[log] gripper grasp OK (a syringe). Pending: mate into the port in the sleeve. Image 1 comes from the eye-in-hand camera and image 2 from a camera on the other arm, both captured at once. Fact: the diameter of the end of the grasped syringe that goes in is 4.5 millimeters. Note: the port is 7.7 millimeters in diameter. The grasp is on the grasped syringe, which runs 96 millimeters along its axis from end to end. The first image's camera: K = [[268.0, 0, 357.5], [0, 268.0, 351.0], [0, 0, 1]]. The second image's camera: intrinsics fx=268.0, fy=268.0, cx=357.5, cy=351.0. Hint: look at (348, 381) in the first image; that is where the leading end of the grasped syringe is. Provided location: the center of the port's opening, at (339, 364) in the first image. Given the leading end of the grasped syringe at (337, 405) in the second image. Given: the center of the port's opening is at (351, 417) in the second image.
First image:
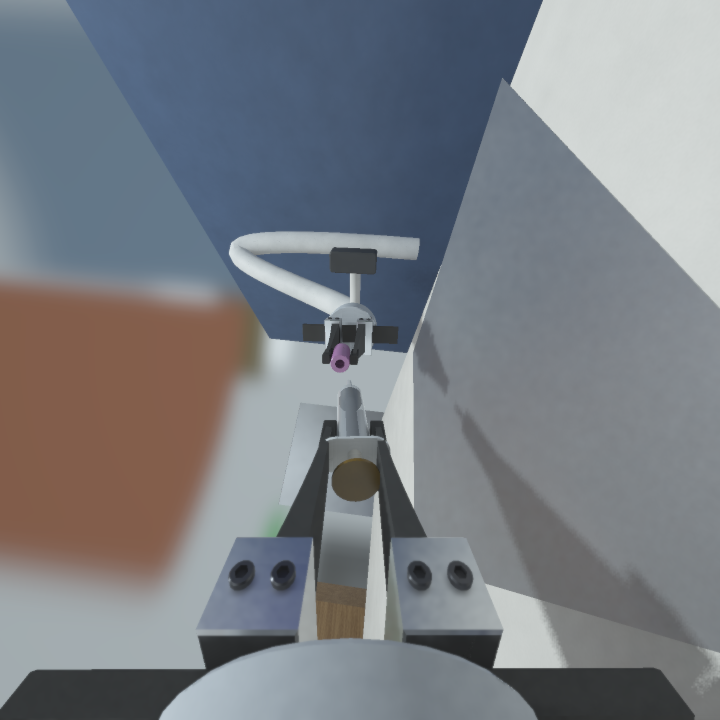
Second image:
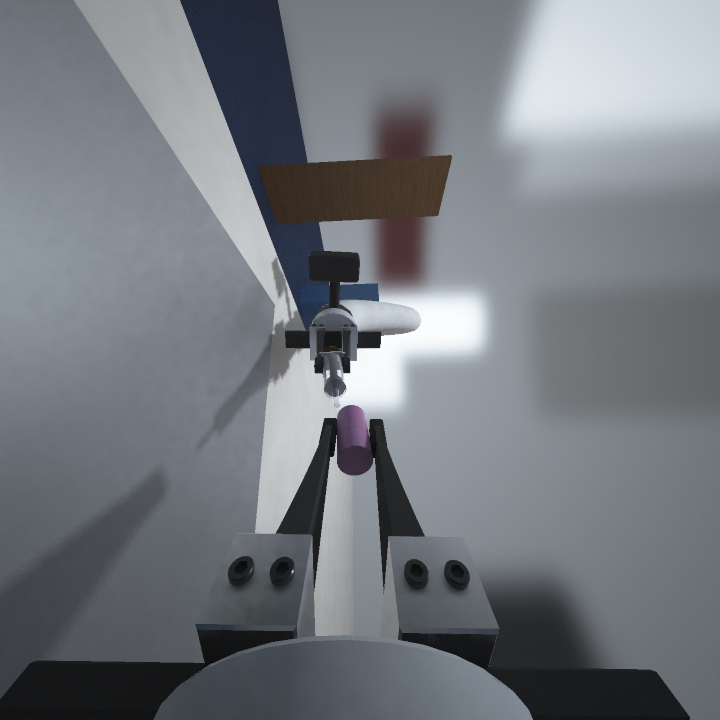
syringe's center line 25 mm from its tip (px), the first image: (350, 397)
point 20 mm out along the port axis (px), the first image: (338, 373)
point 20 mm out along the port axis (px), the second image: (349, 399)
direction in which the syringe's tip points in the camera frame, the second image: [0.13, 0.31, -0.94]
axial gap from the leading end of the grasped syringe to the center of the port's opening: 22.7 mm
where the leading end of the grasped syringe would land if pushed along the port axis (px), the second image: (337, 426)
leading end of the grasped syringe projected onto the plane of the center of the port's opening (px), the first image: (349, 370)

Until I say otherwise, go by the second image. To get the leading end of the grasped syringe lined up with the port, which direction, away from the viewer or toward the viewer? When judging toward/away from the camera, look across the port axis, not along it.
toward

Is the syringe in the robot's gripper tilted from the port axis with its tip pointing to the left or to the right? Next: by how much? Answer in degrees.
3° right

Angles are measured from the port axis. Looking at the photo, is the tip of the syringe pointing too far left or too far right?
It's pointing too far right.

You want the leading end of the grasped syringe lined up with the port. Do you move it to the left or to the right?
right

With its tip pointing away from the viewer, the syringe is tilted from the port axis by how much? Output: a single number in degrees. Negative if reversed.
1

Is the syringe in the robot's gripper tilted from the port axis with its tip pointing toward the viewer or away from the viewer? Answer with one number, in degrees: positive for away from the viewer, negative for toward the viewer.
1

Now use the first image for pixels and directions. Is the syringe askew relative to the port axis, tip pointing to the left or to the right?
left

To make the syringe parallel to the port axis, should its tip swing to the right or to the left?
right
